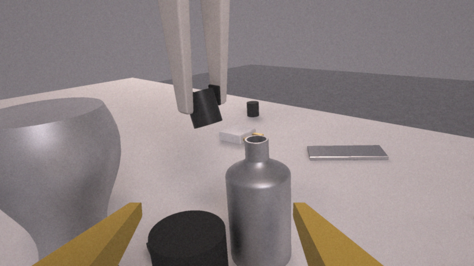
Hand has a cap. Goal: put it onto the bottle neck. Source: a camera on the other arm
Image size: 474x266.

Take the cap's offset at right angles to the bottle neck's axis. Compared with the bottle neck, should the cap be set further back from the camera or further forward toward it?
Further forward
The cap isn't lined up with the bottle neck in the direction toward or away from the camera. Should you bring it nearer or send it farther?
Nearer
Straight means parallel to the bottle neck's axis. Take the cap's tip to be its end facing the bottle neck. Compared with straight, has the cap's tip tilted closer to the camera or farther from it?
Closer to the camera.
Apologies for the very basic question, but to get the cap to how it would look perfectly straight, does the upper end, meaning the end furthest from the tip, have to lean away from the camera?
No
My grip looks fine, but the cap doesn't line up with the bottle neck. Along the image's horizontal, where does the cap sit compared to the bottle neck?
To the left of it.
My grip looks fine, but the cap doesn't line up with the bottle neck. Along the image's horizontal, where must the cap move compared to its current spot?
To the right of it.
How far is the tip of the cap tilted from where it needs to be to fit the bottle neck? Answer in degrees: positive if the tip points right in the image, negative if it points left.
+12.8°
